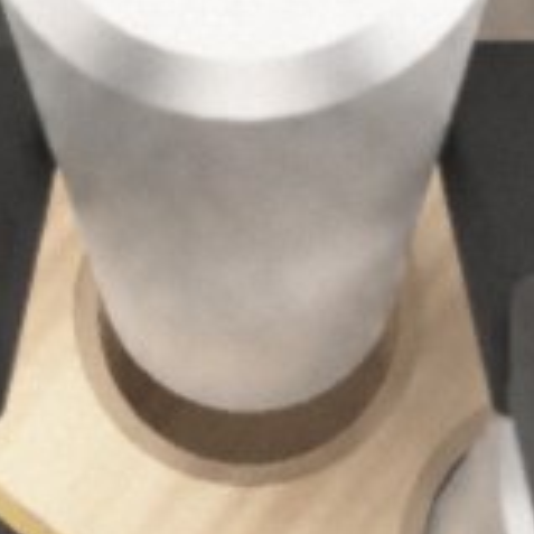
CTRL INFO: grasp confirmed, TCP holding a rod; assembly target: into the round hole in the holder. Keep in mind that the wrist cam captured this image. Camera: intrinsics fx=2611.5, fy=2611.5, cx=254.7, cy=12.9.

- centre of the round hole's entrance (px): (248, 309)
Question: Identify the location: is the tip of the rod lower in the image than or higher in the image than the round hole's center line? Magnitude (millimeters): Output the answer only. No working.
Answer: higher, 3 mm
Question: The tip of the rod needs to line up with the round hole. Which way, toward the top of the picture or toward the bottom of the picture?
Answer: down
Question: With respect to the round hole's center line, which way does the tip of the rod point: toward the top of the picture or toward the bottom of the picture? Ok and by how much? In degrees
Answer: 0°
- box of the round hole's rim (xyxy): [96, 160, 400, 462]
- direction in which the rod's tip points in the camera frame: [0.00, 0.27, 0.96]
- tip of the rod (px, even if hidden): (248, 265)
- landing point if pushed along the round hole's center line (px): (249, 274)
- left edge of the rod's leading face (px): (126, 265)
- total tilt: 0°
